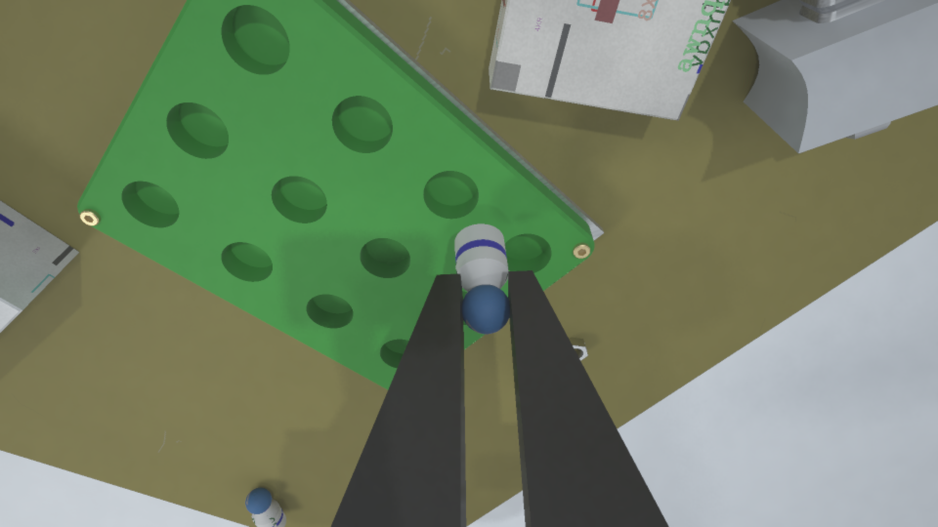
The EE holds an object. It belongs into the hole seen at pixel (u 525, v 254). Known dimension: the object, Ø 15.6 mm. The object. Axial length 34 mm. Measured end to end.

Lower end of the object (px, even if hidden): (479, 240)
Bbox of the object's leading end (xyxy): [456, 224, 502, 256]
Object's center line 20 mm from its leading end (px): (484, 289)
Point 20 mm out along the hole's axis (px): (530, 292)
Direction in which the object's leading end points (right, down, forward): [-0.05, -0.74, 0.67]
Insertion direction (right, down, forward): [0.01, -0.62, 0.78]
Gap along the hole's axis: 11.2 mm
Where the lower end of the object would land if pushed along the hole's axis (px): (478, 221)
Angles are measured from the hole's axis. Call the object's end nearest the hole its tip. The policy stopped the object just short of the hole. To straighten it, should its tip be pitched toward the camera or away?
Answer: Its tip should be pitched away from the camera.
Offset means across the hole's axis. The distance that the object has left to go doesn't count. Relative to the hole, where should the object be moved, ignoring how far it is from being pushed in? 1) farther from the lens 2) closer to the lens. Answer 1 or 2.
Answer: 1
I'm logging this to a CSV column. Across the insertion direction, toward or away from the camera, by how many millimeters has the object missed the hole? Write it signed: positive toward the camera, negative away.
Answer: 15.4
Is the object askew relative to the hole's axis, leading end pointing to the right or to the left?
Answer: Left
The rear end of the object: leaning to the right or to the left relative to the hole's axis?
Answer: Right
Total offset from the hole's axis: 21.5 mm
